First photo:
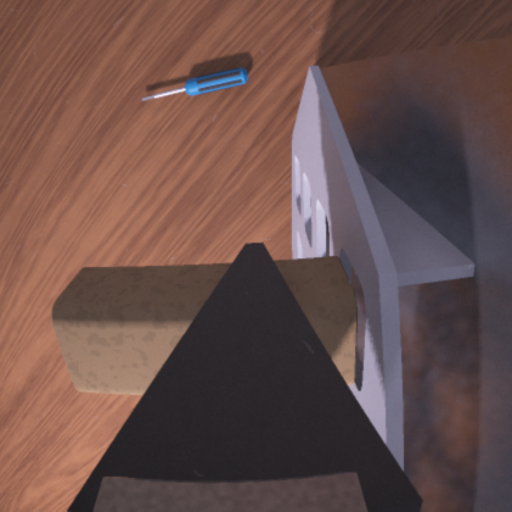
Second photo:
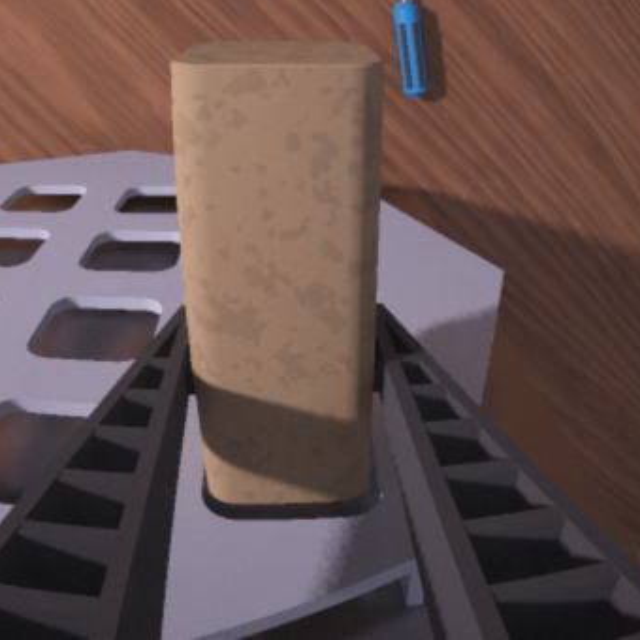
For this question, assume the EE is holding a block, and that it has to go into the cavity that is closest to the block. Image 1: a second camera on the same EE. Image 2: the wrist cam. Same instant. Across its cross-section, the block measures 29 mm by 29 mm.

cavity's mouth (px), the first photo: (350, 318)
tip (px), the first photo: (345, 318)
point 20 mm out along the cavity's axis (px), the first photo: (276, 324)
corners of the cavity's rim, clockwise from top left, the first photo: (339, 240), (366, 294), (361, 402), (338, 334)
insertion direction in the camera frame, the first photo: [0.99, -0.05, 0.11]
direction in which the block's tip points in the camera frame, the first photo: [0.99, -0.05, 0.11]
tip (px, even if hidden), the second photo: (287, 451)
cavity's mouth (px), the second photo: (290, 458)
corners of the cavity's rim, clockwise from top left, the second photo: (211, 408), (364, 404), (388, 514), (198, 520)
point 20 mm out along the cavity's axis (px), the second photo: (287, 376)
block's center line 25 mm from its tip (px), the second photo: (282, 344)
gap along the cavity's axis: 1.1 mm
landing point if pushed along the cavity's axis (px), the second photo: (287, 455)
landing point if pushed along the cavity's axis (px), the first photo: (349, 318)

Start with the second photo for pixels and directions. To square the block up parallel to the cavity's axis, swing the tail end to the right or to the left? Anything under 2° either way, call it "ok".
ok
